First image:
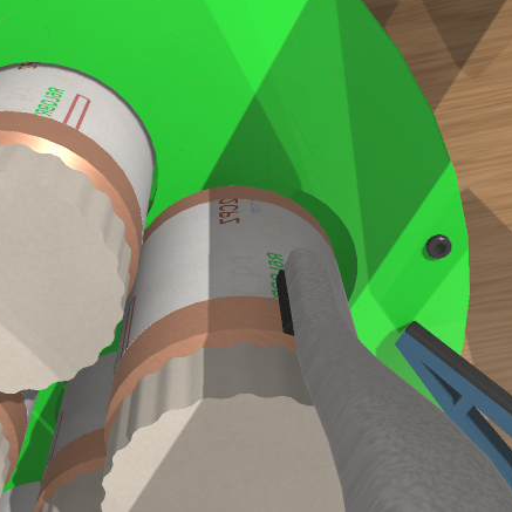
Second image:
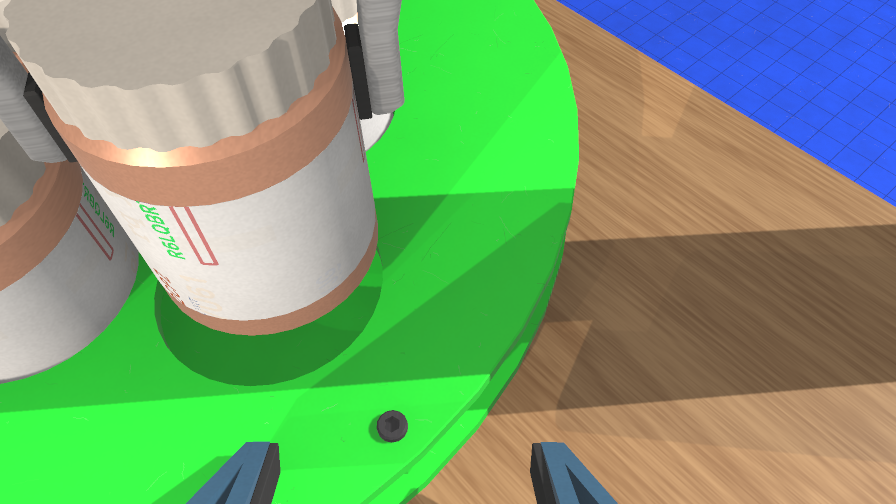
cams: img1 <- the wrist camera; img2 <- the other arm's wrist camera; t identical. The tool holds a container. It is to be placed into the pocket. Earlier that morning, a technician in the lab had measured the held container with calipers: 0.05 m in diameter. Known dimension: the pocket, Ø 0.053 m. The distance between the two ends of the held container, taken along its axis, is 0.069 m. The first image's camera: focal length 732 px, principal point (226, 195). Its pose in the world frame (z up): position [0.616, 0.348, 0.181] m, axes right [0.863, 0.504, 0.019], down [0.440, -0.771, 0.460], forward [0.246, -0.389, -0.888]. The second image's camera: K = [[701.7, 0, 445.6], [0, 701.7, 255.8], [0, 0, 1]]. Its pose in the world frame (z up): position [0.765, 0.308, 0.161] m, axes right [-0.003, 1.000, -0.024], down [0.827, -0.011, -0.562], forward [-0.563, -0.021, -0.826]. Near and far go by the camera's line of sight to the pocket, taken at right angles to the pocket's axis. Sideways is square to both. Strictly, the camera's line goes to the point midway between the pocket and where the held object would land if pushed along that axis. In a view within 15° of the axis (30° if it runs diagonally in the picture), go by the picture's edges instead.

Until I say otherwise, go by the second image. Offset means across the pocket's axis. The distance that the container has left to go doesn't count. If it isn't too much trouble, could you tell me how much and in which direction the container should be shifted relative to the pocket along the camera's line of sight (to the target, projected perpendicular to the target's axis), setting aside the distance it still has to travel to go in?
5.8 mm toward the camera
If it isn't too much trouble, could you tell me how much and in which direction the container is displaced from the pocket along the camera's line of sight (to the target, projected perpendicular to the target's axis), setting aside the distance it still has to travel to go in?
5.8 mm away from the camera
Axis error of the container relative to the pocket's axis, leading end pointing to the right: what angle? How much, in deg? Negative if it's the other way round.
0
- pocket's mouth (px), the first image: (254, 274)
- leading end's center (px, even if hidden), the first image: (233, 272)
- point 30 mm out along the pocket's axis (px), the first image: (261, 349)
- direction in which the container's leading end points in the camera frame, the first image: [-0.02, -0.46, 0.89]
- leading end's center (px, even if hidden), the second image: (271, 243)
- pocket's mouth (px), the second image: (269, 280)
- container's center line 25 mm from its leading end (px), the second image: (243, 173)
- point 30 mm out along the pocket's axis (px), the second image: (234, 199)
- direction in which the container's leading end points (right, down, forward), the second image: [0.02, 0.56, 0.83]
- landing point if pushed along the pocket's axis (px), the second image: (276, 256)
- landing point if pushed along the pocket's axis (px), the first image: (233, 260)
